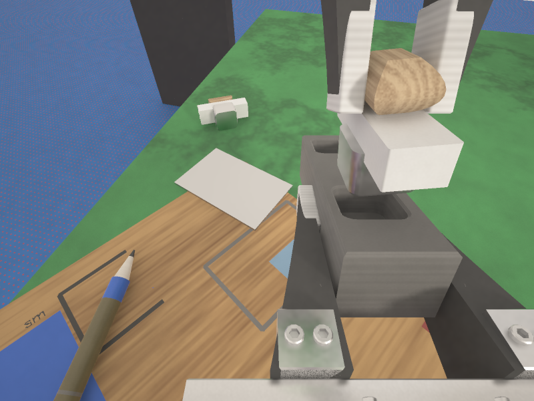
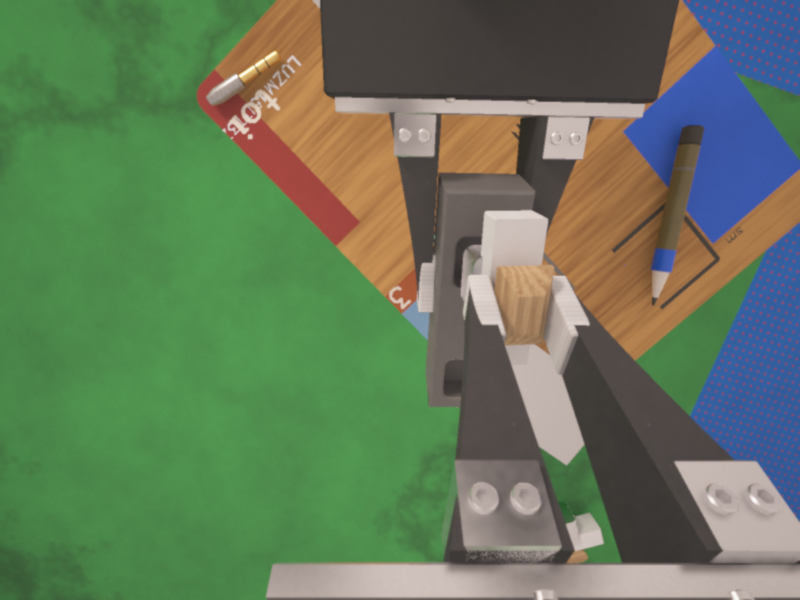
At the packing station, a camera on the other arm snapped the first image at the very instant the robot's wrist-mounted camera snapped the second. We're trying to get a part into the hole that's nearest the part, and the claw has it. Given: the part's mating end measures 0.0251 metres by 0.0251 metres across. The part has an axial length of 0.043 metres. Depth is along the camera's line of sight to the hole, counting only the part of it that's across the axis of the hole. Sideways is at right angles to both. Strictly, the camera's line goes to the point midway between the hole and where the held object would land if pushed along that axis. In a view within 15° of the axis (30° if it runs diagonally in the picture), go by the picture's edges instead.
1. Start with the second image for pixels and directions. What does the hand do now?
Tilt the part's tail end 8° left and 4° away from the camera, pivoting on its tip. Shift the part 1 mm left and 2 mm away from the camera. Then push it straight in.
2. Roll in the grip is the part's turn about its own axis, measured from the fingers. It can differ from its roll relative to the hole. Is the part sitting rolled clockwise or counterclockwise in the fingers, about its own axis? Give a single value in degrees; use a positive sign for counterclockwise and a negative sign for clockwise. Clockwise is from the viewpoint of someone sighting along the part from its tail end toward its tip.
0
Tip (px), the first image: (374, 176)
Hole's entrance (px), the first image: (368, 200)
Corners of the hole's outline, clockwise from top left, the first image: (331, 186), (387, 186), (412, 217), (344, 217)
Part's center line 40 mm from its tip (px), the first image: (393, 65)
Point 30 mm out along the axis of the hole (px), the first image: (383, 129)
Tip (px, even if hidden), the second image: (490, 272)
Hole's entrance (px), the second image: (483, 264)
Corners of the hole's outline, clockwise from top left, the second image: (457, 237), (516, 238), (507, 290), (452, 289)
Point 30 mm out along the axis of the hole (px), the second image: (497, 298)
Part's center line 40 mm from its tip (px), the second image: (525, 312)
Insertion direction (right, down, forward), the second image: [-0.01, -0.51, 0.86]
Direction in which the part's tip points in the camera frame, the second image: [-0.10, -0.39, 0.91]
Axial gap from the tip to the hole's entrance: 12 mm
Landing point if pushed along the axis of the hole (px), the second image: (485, 260)
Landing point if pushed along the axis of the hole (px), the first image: (368, 203)
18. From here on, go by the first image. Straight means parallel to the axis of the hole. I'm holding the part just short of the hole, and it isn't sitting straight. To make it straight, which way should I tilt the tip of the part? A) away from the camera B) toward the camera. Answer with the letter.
B
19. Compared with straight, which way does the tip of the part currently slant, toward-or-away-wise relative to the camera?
Away from the camera
